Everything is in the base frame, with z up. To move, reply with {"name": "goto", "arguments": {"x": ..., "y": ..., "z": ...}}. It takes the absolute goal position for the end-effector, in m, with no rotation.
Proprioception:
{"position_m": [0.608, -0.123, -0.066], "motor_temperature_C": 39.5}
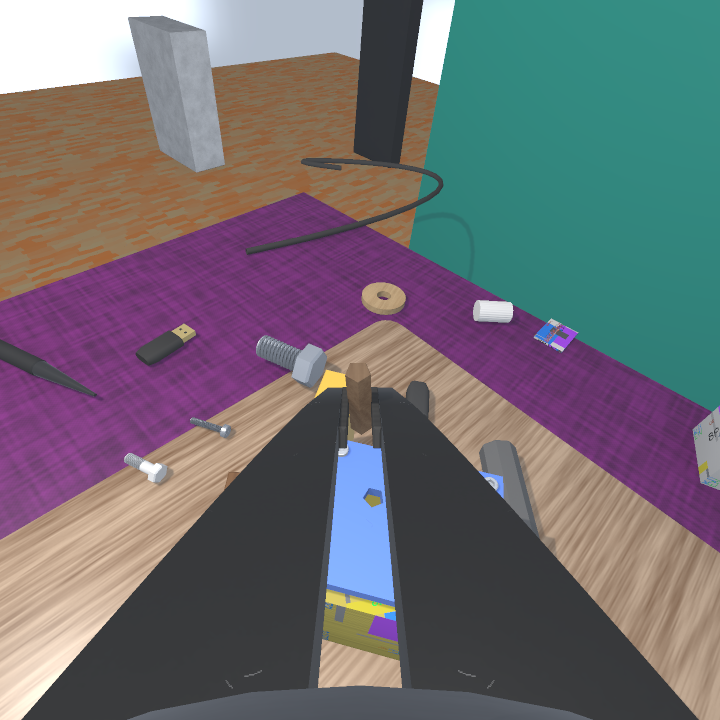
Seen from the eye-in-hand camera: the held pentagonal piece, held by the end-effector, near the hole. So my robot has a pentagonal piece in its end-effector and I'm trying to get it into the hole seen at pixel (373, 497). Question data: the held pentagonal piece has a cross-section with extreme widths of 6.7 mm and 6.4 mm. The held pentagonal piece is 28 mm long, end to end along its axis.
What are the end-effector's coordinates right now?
[0.608, -0.123, -0.066]
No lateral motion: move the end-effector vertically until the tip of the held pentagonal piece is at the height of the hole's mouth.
{"name": "goto", "arguments": {"x": 0.608, "y": -0.123, "z": -0.108}}
